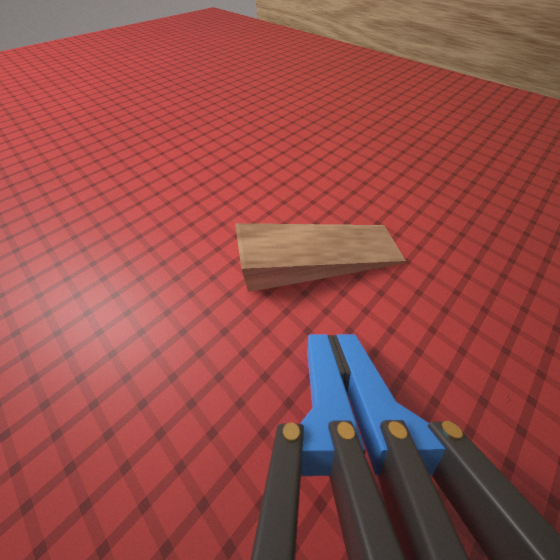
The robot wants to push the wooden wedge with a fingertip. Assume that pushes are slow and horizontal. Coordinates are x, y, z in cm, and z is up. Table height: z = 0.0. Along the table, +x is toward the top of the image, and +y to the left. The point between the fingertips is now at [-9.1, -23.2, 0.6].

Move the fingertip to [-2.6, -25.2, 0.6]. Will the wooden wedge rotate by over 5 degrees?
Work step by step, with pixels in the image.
The push goes from [331, 344] to [349, 241].
In the image, it goes mostly up.
The center of mass is at [303, 252].
The push's line passes right of the center of mass.
Pushing up, right of the center of mass, turns it counterclockwise.
Answer: Yes.
